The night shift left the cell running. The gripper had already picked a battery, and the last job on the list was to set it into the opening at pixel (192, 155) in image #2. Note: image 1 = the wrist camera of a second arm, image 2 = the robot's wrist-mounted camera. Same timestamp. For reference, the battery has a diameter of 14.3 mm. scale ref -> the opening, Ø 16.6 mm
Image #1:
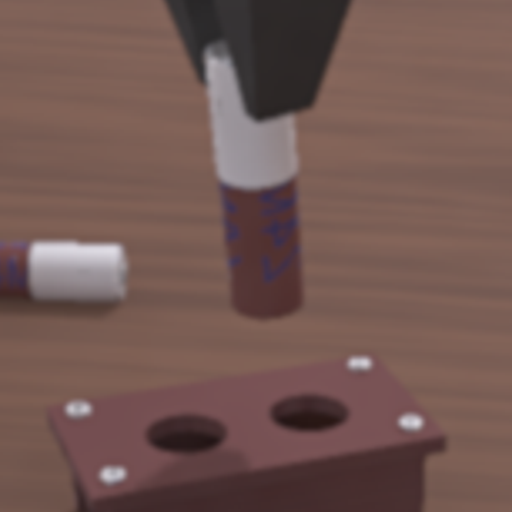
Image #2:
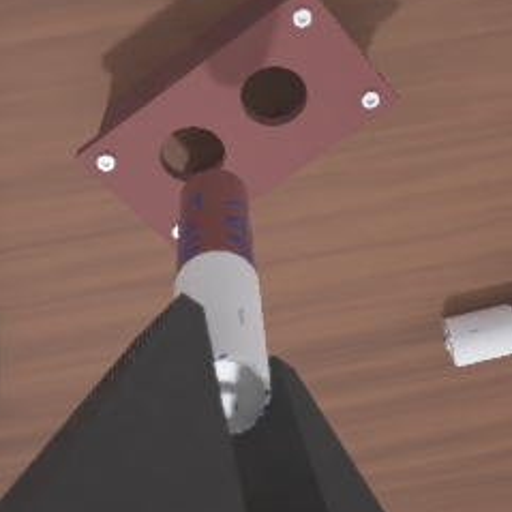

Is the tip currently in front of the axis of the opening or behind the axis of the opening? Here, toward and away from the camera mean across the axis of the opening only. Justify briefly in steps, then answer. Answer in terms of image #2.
Image #2: tip at (214, 198), opening at (192, 155)
Image #1: tip at (268, 303), opening at (309, 412)
Let g be the gap along the axis, d the offset away from image #2's camera, and s the offset to the right in image #2
s ≈ 5.3 mm
In image #2 it looks 8.6 mm out along the axis: 0.56 g + 0.83 d - 0.02 s = 8.6
In image #1 it looks 21.1 mm out along the axis: 0.88 g + 0.44 d + 0.18 s = 21.1
Solving: g = 26.6 mm, d = -7.5 mm
=> In front
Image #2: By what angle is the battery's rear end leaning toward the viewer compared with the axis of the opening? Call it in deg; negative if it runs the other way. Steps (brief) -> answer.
If it were straight, the battery would be seen about 38° from end-on
It's seen about 32° from end-on
Its rear end leans 38 - 32 = 6° toward the viewer, so its tip points away from the viewer
=> 6
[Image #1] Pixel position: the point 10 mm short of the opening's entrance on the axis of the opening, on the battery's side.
(308, 368)
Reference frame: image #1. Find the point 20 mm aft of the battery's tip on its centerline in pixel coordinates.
(260, 207)
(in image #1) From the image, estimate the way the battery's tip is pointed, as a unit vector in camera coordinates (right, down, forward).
[0.04, 0.78, 0.63]
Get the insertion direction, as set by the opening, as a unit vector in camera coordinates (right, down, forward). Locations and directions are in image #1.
[-0.02, 0.83, 0.56]
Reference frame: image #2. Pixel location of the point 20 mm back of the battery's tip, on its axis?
(215, 259)
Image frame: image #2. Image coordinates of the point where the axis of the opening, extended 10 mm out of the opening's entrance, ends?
(191, 179)
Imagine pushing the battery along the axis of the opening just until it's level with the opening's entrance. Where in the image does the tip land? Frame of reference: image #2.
(215, 130)
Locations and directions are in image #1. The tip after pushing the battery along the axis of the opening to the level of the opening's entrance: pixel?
(270, 424)
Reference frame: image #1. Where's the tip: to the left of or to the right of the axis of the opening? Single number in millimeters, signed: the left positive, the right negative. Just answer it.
7.8
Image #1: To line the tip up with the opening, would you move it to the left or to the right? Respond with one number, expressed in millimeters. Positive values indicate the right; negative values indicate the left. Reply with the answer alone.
7.8
